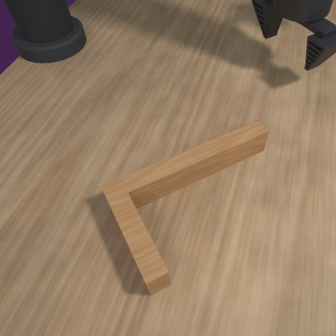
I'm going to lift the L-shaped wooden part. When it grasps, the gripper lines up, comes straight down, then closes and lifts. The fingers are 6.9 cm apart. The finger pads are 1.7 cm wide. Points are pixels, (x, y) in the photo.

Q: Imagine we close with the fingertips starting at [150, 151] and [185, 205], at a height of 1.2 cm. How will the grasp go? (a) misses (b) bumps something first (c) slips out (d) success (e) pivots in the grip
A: d
